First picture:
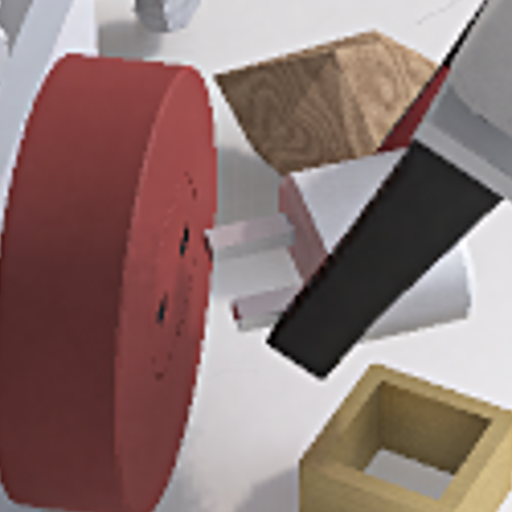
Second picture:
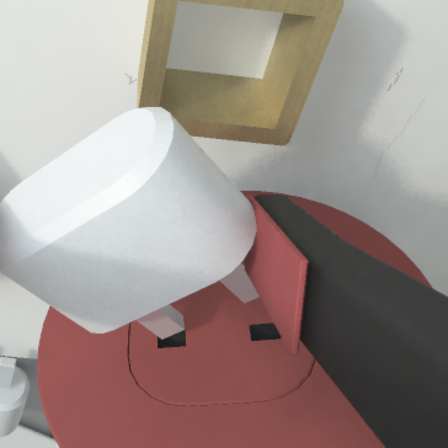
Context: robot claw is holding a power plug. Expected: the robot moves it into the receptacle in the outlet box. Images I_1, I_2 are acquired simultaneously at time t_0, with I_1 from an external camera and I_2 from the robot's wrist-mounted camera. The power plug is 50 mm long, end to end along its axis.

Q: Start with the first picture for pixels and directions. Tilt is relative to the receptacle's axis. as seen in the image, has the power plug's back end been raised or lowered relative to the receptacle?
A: it's been raised.

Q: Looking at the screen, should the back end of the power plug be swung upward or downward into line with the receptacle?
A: downward

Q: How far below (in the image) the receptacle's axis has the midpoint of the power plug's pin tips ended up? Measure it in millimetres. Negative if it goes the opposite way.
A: 0.0

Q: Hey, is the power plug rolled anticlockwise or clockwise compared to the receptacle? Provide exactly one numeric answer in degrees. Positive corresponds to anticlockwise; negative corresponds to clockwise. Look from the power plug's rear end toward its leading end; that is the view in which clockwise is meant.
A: 2.5

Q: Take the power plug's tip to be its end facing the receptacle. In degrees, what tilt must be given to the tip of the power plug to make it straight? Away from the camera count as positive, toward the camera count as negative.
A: +20.0°

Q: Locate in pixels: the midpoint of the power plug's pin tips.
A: [220, 281]

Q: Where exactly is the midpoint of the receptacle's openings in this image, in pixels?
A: [173, 276]

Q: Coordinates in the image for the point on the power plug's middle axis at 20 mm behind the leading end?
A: [311, 260]

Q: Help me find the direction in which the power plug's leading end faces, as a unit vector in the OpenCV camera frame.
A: [-0.96, 0.22, -0.20]

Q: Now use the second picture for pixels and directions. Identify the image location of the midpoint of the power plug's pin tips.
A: [213, 310]

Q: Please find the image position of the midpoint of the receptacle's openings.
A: [217, 335]

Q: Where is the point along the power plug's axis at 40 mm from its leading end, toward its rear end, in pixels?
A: [98, 212]

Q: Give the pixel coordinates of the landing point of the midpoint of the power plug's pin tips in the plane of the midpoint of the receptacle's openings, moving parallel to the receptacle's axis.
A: [217, 335]

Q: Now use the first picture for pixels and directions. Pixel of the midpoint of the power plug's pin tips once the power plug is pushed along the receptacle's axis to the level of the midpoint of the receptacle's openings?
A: [173, 276]
